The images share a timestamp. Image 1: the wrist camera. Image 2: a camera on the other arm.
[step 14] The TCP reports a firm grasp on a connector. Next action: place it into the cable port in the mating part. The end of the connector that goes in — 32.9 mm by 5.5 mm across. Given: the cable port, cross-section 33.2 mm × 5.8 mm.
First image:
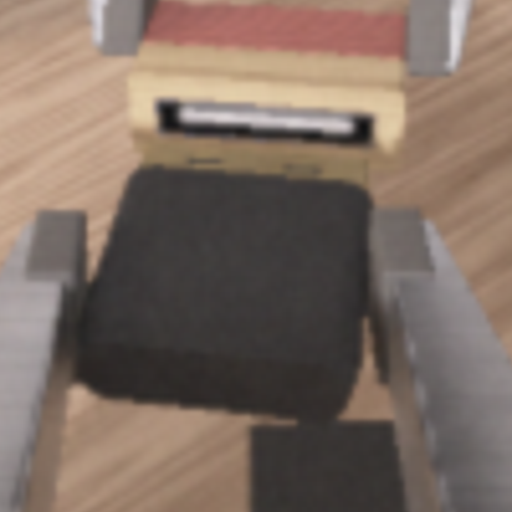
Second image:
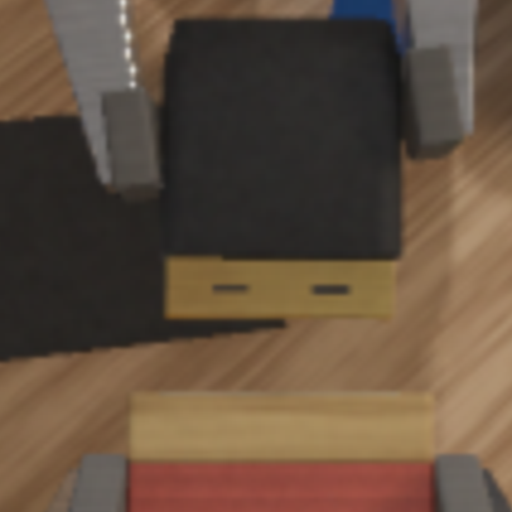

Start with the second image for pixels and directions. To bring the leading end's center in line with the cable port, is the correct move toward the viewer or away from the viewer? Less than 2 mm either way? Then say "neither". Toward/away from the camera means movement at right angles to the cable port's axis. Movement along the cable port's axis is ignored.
neither

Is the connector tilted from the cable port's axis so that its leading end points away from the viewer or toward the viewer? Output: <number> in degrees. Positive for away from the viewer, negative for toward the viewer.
0

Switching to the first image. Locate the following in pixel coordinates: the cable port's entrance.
(264,123)

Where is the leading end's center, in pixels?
(256,164)

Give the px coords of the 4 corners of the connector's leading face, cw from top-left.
(146,140), (369,157), (367,188), (148,170)

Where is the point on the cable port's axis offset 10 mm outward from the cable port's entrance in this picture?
(257,161)

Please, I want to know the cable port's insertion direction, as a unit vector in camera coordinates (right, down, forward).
[0.15, -0.45, 0.88]

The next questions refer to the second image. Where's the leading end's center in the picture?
(280,317)

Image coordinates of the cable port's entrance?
(280,392)

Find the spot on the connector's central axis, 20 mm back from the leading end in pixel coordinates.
(281,182)

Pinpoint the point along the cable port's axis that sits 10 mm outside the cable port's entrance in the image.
(280,323)

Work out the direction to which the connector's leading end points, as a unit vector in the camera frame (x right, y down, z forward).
[-0.01, 0.99, -0.15]

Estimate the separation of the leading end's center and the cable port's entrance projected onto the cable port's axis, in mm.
10.8 mm

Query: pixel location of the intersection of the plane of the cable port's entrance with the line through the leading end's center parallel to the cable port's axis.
(280,392)

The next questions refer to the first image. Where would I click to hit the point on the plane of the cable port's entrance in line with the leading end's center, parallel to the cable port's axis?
(264,122)
